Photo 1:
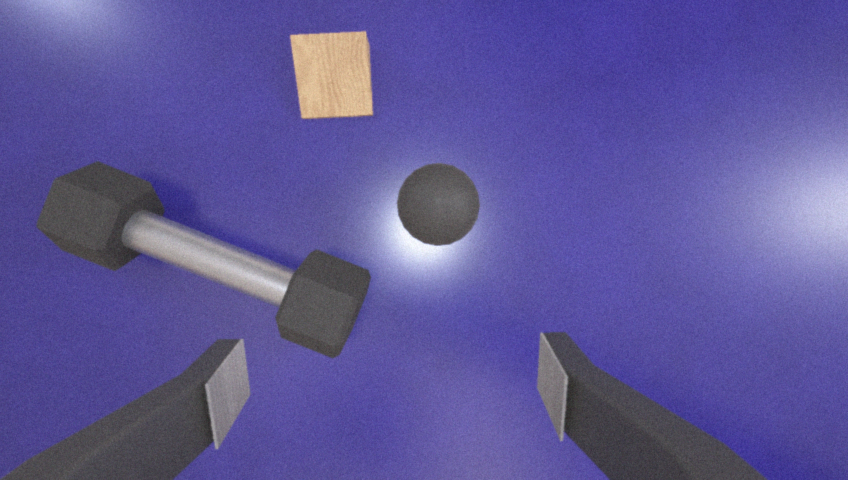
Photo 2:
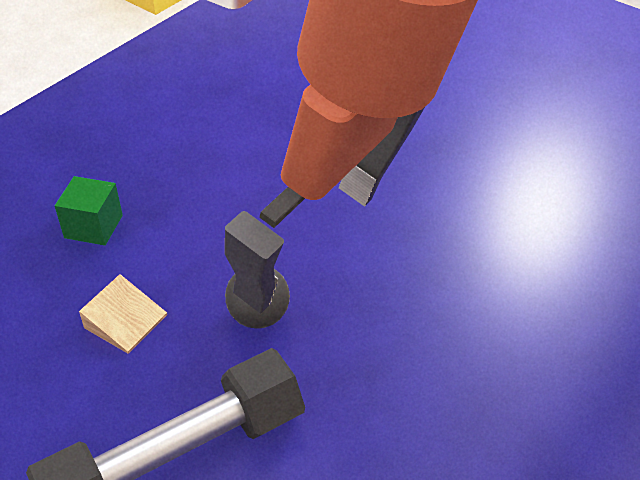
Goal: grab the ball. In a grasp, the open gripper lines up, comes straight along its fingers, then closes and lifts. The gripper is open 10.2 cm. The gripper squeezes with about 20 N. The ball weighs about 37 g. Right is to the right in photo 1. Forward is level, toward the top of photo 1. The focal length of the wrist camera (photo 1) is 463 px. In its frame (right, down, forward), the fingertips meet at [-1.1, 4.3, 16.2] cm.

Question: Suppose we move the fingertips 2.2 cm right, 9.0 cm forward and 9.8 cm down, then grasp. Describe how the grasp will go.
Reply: It slips out as the fingers close.

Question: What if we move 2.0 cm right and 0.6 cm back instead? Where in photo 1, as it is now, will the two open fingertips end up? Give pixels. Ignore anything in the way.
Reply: [305, 383] and [596, 377]

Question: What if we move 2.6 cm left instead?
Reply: [173, 367] and [465, 360]

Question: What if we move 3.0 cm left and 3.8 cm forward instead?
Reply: [161, 259] and [454, 253]

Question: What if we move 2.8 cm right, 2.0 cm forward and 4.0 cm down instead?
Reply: [345, 295] and [579, 290]

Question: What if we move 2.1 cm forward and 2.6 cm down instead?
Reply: [270, 298] and [522, 293]

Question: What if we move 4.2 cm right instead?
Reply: [366, 366] and [656, 360]

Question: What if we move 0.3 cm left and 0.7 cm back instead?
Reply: [238, 386] and [529, 379]
